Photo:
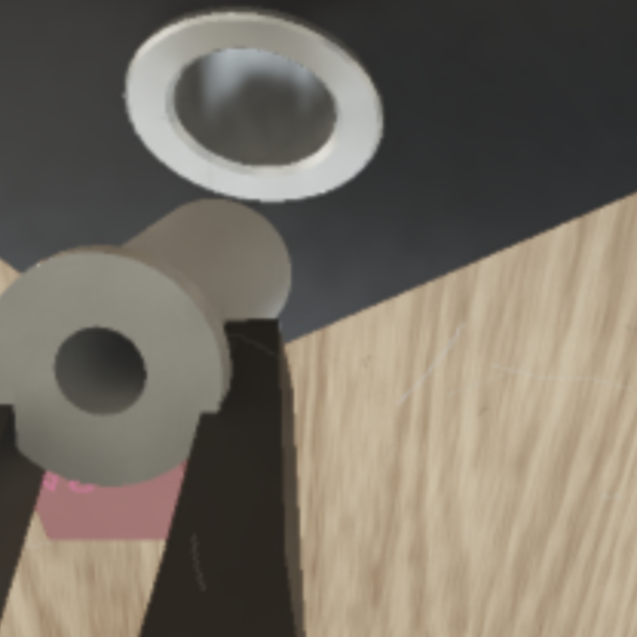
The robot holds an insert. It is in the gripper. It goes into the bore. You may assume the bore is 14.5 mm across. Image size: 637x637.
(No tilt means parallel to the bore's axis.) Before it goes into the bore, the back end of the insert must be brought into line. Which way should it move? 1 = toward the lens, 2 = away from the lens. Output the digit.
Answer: 2
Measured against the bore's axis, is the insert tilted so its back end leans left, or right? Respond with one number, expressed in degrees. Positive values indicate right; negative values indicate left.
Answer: -13
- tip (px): [218, 270]
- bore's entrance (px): [254, 114]
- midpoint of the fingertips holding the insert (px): [148, 348]
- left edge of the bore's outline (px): [172, 95]
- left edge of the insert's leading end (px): [146, 250]
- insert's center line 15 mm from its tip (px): [157, 322]
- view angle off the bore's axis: 44 deg
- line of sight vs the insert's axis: 22 deg
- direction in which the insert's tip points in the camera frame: [0.03, -0.21, 0.98]
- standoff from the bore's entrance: 18.8 mm
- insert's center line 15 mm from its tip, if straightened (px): [183, 418]
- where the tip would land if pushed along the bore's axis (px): [254, 114]
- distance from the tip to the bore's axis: 0.0 mm
